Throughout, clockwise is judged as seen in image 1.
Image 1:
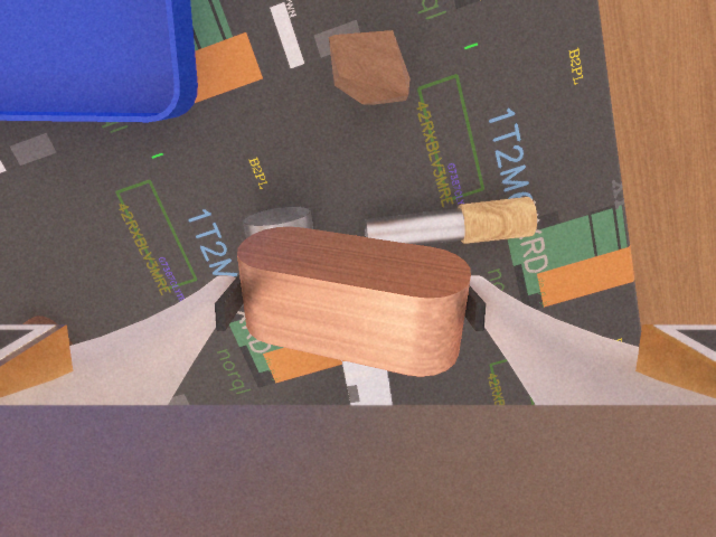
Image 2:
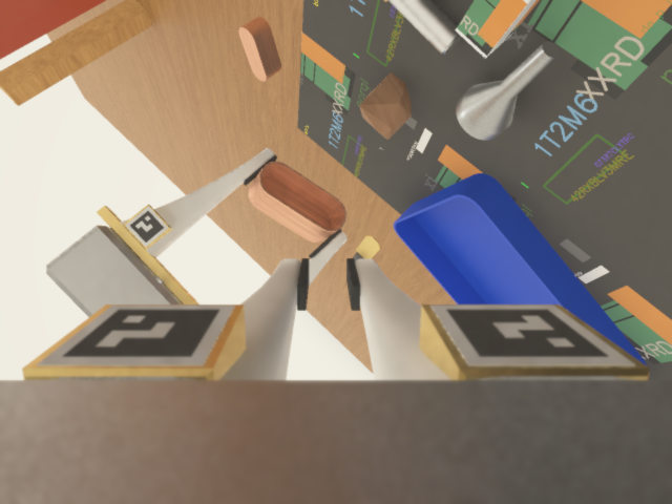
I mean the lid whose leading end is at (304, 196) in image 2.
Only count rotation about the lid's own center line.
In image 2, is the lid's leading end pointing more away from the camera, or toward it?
toward
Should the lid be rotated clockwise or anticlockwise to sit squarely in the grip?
anticlockwise
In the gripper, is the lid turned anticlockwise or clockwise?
clockwise
